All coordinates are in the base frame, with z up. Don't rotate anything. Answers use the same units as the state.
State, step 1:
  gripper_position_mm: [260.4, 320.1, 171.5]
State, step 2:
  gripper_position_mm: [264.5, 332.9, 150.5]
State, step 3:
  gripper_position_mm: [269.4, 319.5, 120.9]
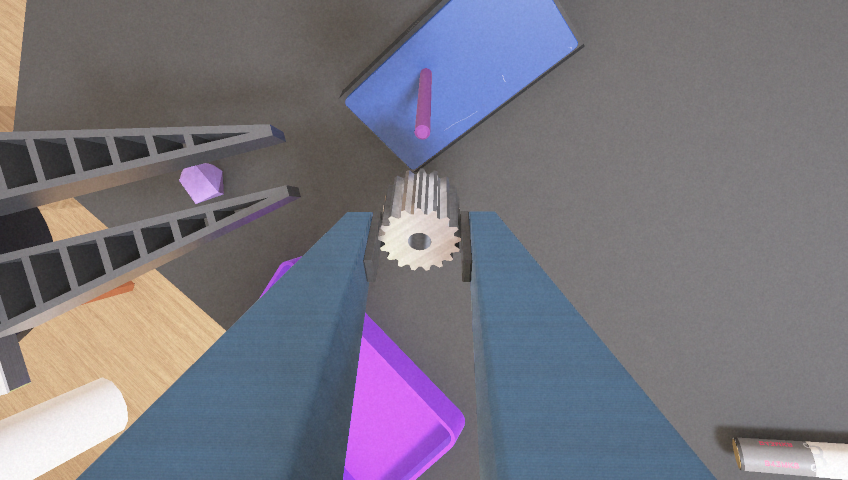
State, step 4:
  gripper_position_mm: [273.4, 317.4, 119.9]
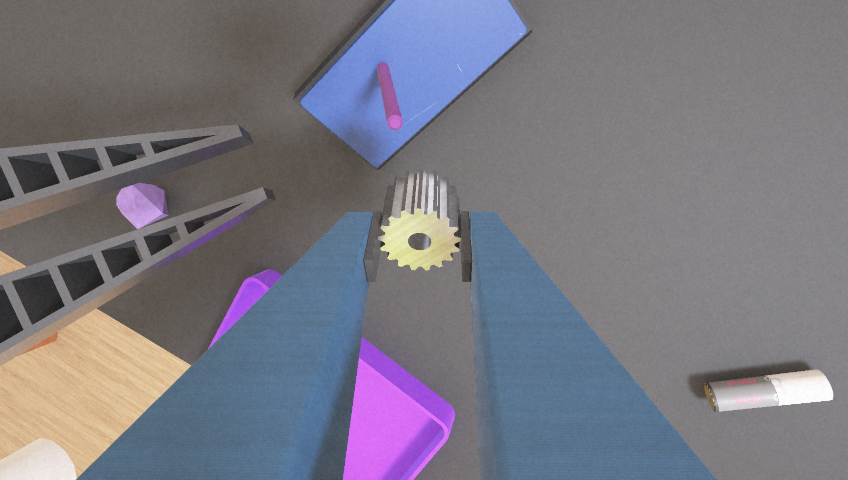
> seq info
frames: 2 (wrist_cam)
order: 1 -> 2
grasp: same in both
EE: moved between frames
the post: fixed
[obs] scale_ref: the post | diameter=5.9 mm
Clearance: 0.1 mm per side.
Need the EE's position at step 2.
[264.5, 332.9, 150.5]

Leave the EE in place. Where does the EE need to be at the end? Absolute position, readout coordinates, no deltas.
[273.4, 317.4, 119.9]
